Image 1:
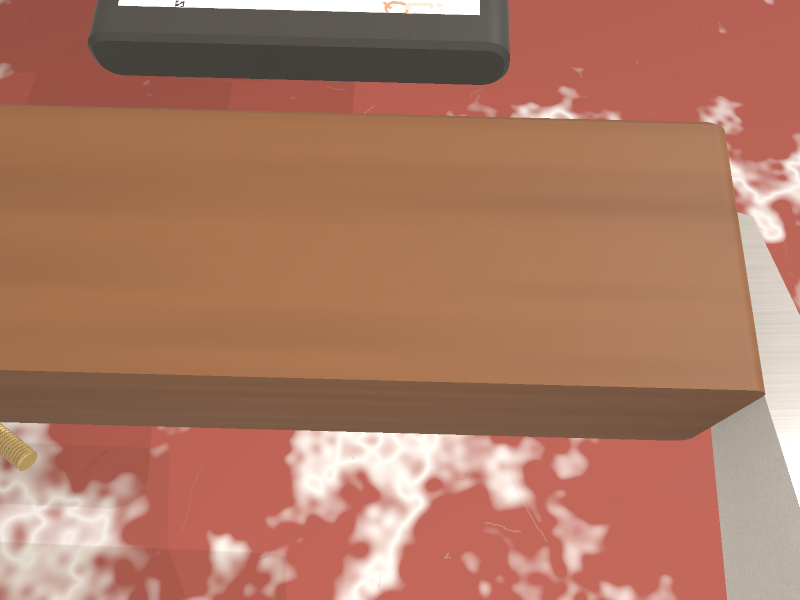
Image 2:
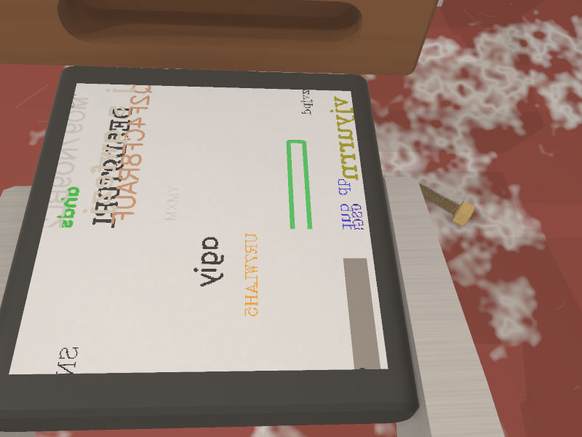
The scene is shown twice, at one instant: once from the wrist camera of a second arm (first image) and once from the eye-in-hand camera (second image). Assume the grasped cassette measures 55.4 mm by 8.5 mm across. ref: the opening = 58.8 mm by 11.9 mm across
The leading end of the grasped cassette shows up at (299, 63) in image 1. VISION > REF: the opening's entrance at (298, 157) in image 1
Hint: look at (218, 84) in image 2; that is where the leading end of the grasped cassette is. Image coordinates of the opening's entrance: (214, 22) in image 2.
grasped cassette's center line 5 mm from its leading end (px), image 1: (302, 33)
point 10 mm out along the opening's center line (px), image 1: (304, 90)
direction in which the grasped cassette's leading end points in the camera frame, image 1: [-0.03, 0.93, -0.37]
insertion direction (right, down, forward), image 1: [-0.03, 0.93, -0.37]
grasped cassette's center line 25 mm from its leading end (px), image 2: (213, 196)
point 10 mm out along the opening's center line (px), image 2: (212, 58)
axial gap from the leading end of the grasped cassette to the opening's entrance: 15.4 mm
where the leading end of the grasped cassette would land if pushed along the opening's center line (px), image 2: (220, 29)
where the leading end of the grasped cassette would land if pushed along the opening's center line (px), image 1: (290, 163)
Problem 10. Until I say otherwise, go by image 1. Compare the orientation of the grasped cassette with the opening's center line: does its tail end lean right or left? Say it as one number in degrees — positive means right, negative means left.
+0.1
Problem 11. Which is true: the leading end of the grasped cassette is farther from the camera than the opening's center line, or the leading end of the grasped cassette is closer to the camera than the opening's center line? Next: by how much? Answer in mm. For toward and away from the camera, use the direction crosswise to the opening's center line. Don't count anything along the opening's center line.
1.7 mm farther
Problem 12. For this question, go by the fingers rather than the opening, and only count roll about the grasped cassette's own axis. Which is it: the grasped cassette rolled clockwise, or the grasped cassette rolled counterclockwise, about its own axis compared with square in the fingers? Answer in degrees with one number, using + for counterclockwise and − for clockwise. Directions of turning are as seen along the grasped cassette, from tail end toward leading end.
-3.5
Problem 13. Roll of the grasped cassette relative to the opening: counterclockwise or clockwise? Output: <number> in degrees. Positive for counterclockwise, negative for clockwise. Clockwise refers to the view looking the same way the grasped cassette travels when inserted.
0.0
